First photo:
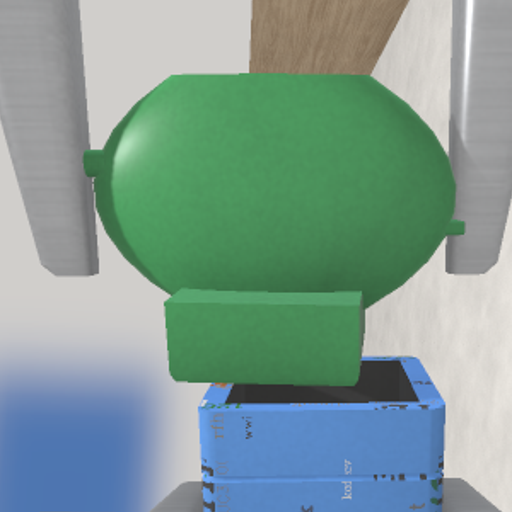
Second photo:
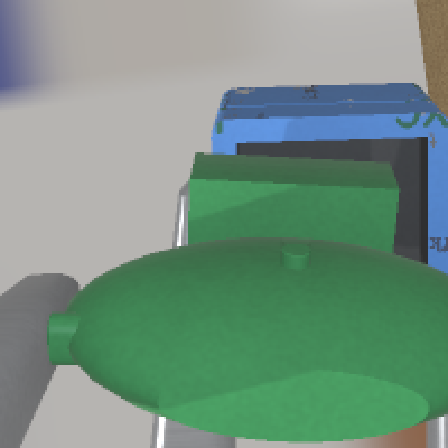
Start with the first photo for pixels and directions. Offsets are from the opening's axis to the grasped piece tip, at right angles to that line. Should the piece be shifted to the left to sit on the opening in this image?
No
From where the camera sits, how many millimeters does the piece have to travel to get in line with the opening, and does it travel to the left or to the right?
6.1 mm, to the right
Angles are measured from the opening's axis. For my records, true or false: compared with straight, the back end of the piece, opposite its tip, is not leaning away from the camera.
True
